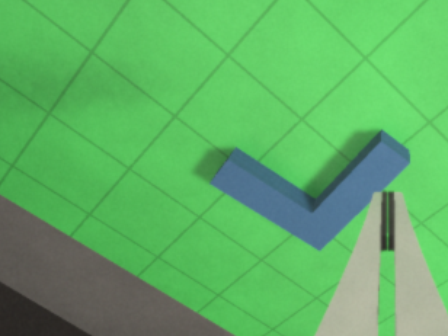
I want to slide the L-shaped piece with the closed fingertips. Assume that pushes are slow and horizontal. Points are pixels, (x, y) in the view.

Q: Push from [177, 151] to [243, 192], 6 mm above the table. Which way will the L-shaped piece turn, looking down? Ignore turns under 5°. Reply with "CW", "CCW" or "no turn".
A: CCW

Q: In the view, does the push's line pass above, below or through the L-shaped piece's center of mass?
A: Below it

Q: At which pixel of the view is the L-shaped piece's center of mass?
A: [315, 192]

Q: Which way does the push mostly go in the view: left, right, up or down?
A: right
